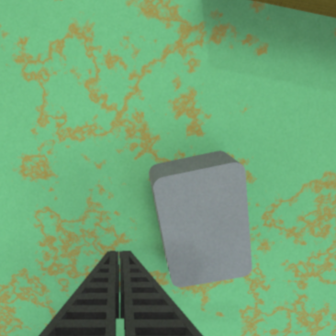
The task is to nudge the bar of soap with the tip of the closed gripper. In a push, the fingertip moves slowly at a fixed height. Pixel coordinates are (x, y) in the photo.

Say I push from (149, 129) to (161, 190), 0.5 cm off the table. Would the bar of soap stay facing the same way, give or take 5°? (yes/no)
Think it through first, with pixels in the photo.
In the photo, it goes mostly down.
The center of mass is at (199, 220). Projected to the push's height, it's at (196, 215).
The push's line passes left of the center of mass.
Pushing down, left of the center of mass, turns it counterclockwise.
Answer: no
